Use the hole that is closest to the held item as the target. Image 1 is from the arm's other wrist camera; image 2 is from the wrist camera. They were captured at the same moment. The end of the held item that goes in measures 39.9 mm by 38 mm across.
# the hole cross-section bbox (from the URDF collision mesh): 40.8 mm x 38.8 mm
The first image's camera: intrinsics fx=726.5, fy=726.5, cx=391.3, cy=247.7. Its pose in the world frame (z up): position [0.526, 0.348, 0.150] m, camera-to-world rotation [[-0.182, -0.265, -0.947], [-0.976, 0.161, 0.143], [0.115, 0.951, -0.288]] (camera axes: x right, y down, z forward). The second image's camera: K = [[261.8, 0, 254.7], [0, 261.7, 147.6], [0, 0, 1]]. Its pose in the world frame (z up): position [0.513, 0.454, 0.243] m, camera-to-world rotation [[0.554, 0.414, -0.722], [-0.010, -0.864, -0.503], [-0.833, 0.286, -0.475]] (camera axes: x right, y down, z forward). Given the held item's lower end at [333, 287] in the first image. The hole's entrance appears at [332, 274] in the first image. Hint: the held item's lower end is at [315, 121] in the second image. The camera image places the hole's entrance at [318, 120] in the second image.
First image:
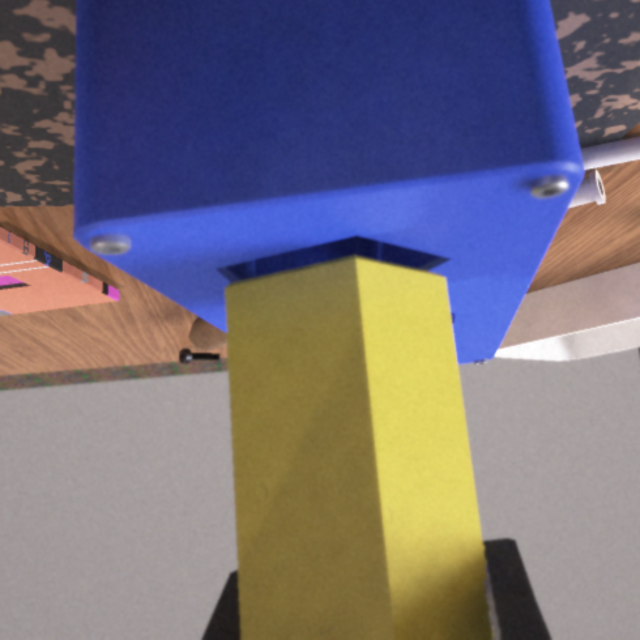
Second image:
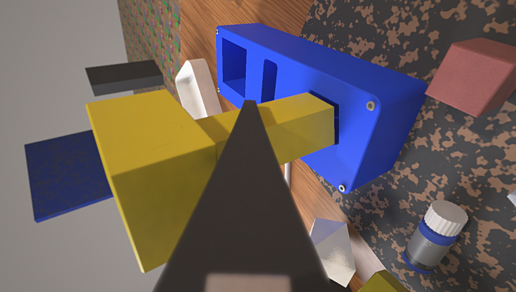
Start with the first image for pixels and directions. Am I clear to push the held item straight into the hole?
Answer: Yes. It's lined up and straight, so slide it straight in.
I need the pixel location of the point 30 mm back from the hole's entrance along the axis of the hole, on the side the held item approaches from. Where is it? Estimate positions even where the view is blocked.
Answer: [348, 438]
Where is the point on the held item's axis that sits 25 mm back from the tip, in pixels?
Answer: [345, 424]
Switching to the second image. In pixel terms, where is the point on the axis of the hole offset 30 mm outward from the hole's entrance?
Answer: [284, 131]
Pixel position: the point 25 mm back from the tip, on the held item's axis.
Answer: [287, 130]
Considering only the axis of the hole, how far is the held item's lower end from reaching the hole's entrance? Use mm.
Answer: 2.6 mm
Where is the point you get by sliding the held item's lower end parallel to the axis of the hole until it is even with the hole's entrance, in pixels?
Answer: [318, 120]
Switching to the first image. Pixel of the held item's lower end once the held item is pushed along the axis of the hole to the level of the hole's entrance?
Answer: [331, 274]
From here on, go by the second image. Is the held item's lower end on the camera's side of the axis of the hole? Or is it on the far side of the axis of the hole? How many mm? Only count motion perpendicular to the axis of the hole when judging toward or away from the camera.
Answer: 0.3 mm to the camera's side
